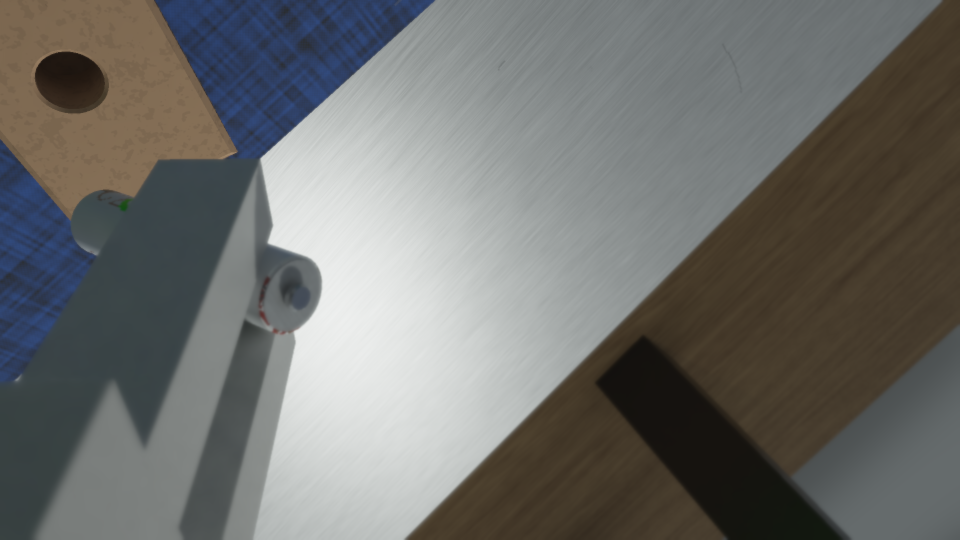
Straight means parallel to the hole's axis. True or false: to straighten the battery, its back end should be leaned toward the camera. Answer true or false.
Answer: false
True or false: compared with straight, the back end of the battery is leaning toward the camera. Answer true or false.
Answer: true
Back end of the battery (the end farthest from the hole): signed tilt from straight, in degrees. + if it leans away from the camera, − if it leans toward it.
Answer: -14°
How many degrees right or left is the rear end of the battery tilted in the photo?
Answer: 26° right.
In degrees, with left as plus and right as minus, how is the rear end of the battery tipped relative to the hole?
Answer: -26°
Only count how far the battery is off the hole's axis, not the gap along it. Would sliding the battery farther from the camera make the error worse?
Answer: Yes
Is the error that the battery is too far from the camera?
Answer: Yes
